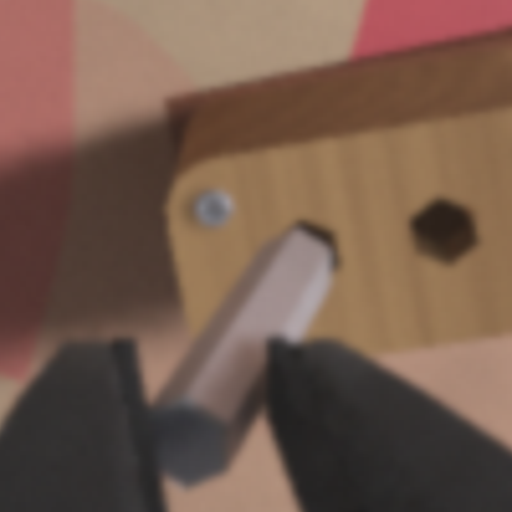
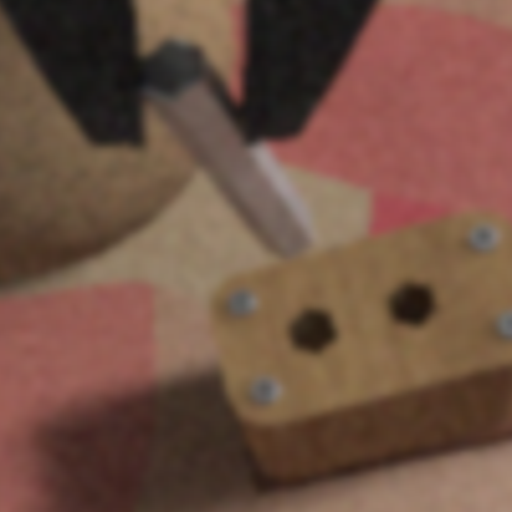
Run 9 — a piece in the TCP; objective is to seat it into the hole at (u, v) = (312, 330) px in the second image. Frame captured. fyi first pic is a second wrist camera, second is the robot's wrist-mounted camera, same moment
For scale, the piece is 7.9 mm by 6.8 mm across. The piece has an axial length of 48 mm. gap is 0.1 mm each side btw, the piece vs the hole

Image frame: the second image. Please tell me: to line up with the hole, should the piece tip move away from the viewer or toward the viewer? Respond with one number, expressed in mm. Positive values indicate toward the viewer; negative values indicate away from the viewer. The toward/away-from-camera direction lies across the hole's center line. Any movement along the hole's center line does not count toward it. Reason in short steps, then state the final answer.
The second image: tip at (290, 235), hole at (312, 330)
The first image: tip at (296, 263), hole at (306, 253)
Let g be the gap along the axis, d the offset away from the second image's camera, and s the offset to the right in the second image
s ≈ -0.6 mm
In the second image it looks 13.5 mm out along the axis: 0.35 g + 0.94 d = 13.5
In the first image it looks 1.0 mm out along the axis: 0.27 g - 0.96 d - 0.07 s = 1.0
Solving: g = 23.5 mm, d = 5.6 mm
=> 5.6
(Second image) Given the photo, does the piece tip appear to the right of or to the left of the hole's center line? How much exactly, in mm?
0.6 mm left
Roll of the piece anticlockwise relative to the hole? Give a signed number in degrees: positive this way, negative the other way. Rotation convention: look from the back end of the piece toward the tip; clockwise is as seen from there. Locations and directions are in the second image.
-11
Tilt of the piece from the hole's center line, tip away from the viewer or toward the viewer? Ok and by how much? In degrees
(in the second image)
0°
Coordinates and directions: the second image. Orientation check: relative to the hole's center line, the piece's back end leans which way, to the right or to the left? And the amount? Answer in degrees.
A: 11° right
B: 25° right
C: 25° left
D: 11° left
D
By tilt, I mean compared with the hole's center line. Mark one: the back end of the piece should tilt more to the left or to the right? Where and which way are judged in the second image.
right
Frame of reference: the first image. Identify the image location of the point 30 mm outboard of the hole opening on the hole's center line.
(309, 337)
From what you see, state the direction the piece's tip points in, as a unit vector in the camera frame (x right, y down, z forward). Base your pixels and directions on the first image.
[0.30, -0.16, 0.94]
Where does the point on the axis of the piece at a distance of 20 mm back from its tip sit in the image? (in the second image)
(247, 176)
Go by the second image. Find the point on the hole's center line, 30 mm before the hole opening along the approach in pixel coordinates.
(298, 252)
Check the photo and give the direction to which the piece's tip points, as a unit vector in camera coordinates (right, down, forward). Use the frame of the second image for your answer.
[0.33, 0.23, 0.92]
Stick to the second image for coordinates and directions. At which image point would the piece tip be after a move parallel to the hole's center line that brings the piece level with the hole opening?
(302, 297)
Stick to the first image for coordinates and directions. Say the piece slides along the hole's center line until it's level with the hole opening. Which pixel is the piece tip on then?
(295, 205)
